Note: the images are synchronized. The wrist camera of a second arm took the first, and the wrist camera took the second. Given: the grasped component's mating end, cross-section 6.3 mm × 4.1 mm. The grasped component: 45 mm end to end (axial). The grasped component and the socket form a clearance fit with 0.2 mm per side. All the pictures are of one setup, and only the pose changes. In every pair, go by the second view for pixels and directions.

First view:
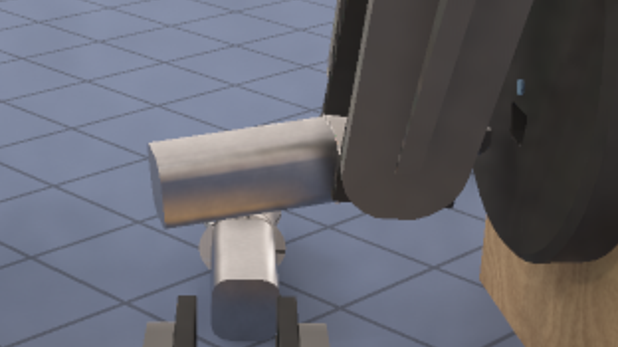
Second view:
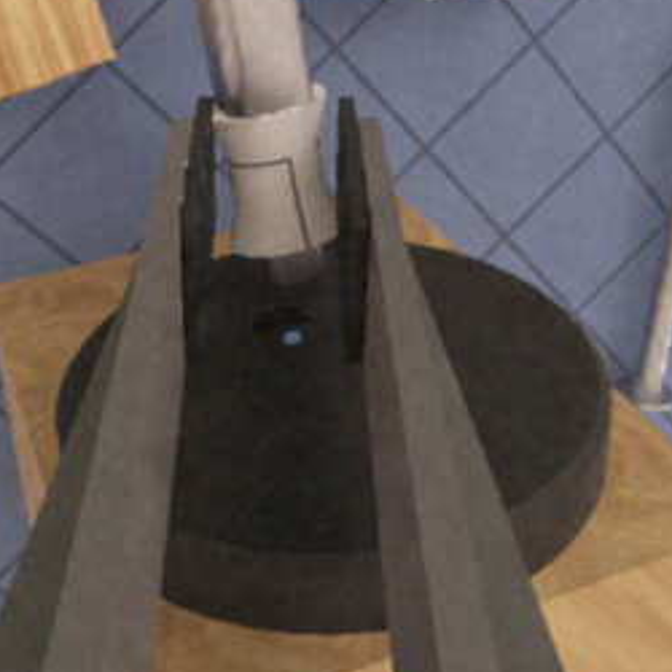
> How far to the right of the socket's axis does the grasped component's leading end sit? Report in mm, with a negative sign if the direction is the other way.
3
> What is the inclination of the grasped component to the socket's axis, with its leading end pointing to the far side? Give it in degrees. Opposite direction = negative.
-5
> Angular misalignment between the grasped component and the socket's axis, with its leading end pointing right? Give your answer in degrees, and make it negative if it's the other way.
6
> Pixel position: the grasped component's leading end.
x=296, y=277
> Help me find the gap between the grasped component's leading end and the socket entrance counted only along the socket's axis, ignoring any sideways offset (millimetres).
3

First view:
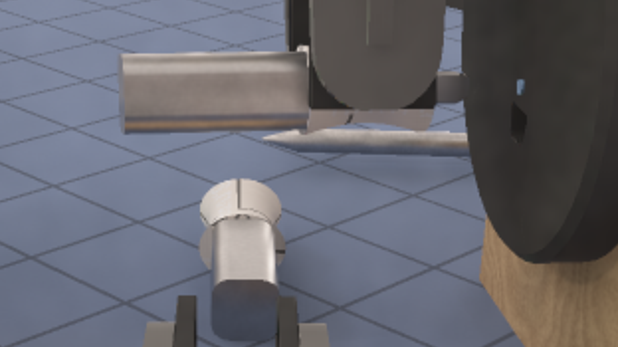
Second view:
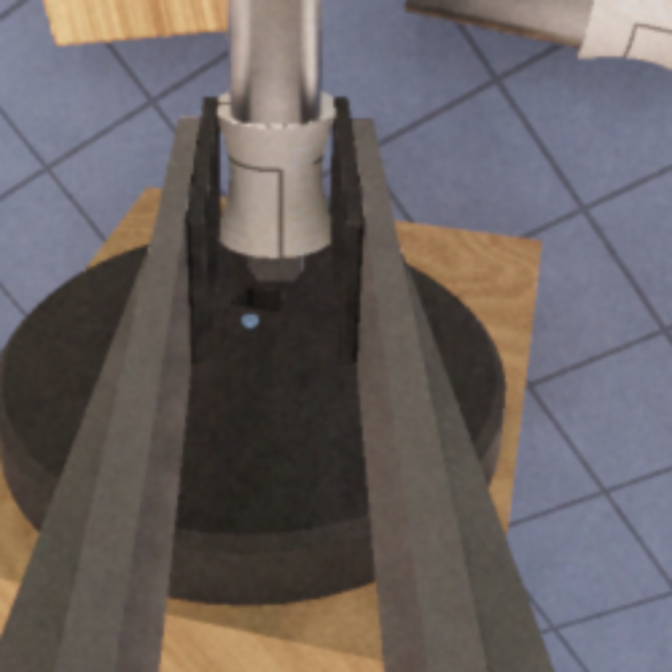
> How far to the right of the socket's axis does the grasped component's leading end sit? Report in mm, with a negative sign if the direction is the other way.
2
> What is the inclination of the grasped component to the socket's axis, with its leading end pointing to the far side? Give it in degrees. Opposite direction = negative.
0
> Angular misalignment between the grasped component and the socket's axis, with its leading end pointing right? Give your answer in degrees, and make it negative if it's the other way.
1
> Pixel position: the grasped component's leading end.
x=276, y=274
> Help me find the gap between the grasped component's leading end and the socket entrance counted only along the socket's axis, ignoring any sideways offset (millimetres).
7

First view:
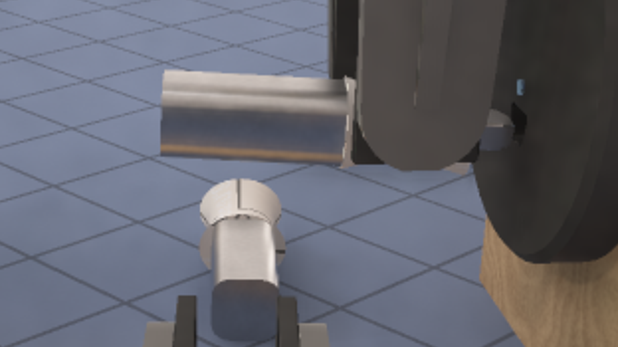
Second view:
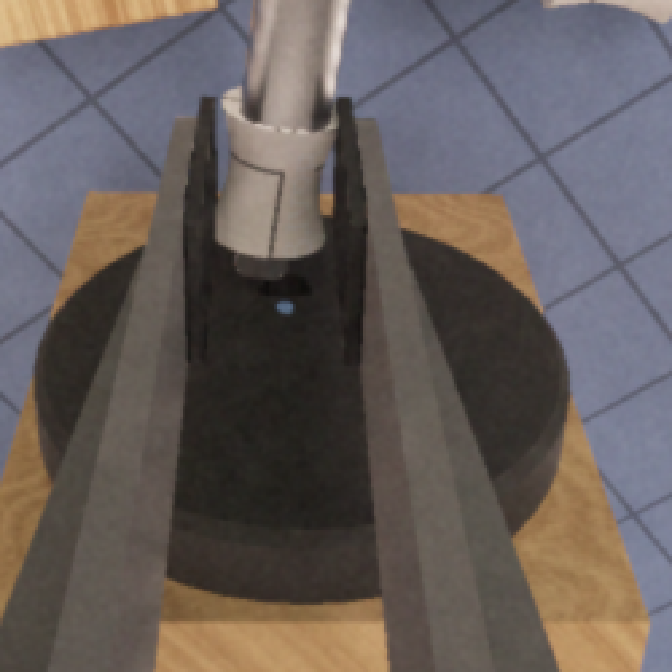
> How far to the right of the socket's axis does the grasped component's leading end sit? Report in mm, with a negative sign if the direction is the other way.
-3
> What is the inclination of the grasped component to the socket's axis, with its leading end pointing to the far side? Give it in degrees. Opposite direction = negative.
2
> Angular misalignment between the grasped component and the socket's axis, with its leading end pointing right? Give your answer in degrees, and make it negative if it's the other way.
-7
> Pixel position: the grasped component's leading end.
x=259, y=271
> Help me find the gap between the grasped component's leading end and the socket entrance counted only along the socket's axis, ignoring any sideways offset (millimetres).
2
